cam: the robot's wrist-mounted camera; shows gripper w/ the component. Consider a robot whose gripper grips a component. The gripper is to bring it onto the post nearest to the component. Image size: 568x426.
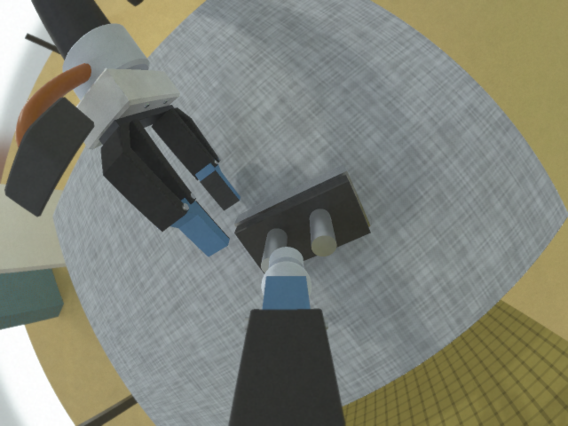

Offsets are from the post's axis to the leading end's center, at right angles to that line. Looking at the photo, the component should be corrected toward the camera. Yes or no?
No

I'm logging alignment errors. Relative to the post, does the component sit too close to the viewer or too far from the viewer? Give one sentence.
It sits too close to the viewer.

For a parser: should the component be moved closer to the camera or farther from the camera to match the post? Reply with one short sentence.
It should be moved farther from the camera.

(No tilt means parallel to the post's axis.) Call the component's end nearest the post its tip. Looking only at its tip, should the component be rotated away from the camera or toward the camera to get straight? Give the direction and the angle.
Toward the camera, 5°

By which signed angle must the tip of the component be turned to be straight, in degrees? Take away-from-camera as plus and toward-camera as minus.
-5°

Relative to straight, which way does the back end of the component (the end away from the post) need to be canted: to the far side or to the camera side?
Far side

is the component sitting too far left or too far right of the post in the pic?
too far right
